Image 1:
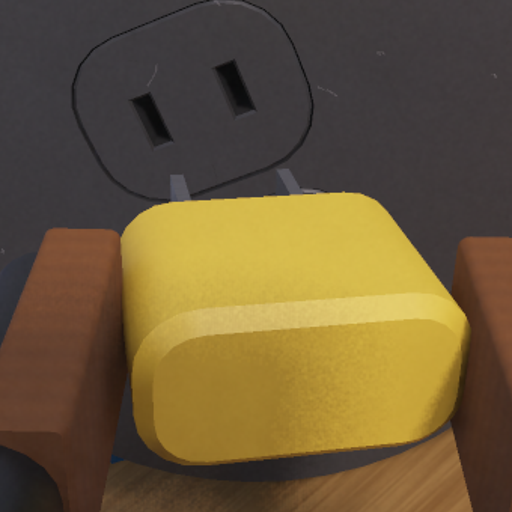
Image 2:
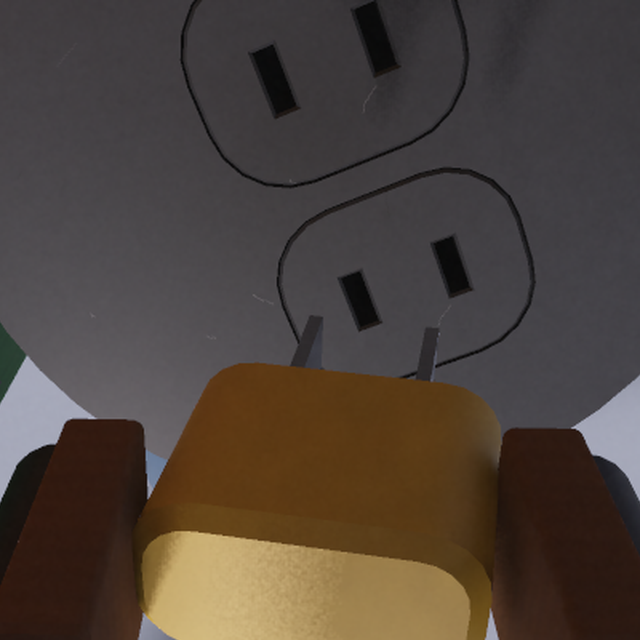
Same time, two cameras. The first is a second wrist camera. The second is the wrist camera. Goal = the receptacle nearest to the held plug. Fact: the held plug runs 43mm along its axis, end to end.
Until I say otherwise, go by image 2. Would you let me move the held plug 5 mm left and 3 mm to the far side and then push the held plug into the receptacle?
Not yet. That move goes the wrong way. Swing the held plug's tail end 11° right, pivoting on its leading end. Roll it 23° counterclockwise, as seen from its tail end. Shift the held plug 5 mm right and 3 mm to the far side. Then guide it straight in.
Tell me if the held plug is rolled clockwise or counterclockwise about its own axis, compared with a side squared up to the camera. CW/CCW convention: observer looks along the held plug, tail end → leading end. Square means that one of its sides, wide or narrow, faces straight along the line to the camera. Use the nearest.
counterclockwise
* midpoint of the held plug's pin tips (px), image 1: (229, 195)
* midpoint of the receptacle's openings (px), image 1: (192, 106)
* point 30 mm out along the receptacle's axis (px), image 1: (176, 204)
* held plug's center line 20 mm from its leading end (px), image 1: (259, 268)
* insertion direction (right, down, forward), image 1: [0.01, -0.53, 0.85]
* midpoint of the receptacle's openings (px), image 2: (405, 283)
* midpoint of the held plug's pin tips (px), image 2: (372, 345)
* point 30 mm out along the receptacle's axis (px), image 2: (430, 386)
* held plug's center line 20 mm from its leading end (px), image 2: (345, 444)
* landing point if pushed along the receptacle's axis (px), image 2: (361, 269)
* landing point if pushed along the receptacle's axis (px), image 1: (234, 119)
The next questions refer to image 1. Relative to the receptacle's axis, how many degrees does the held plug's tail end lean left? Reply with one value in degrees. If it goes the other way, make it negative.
-10
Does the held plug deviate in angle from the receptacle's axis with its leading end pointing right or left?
left
